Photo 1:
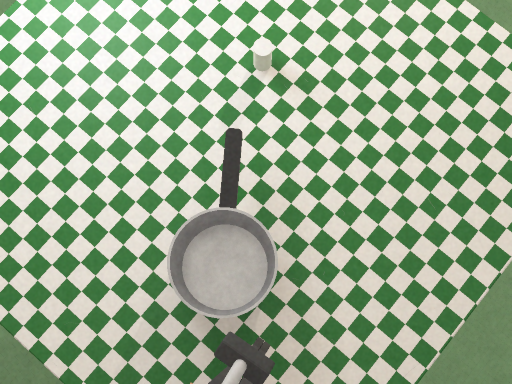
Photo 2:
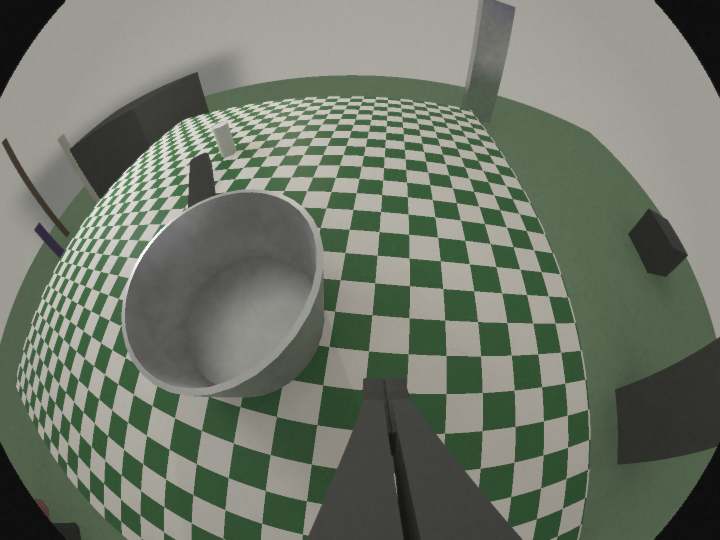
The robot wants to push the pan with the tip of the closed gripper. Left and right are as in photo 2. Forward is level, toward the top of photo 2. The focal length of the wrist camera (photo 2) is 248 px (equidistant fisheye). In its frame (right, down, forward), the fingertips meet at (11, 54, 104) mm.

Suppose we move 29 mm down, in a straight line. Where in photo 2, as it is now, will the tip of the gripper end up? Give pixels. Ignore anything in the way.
(378, 394)

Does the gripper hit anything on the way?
No.

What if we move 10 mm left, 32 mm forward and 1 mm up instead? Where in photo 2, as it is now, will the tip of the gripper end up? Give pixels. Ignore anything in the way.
(360, 326)

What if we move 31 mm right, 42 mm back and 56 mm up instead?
(520, 495)
